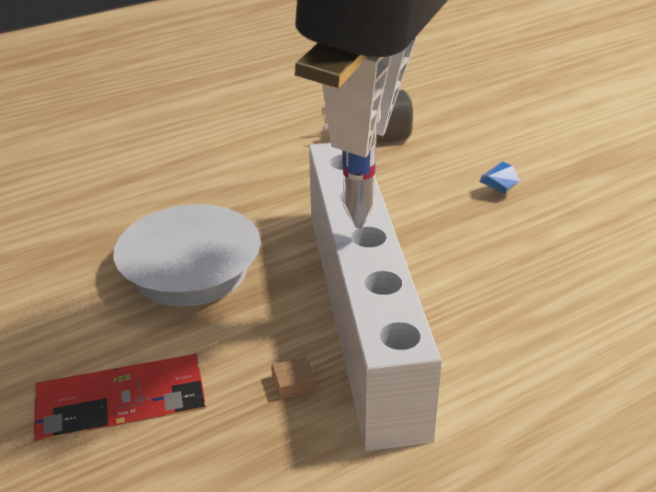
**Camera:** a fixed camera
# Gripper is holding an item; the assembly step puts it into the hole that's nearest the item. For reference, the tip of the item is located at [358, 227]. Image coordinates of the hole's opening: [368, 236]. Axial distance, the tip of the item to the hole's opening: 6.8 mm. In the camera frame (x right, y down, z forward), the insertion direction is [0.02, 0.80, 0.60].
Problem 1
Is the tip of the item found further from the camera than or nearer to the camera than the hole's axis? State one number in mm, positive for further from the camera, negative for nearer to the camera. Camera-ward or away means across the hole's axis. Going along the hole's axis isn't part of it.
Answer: -2
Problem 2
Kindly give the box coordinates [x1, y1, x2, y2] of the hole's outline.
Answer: [351, 226, 386, 247]
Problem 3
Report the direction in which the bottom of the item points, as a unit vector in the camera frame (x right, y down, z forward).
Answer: [0.02, 0.79, 0.61]
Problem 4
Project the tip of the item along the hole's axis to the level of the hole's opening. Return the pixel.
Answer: [358, 238]
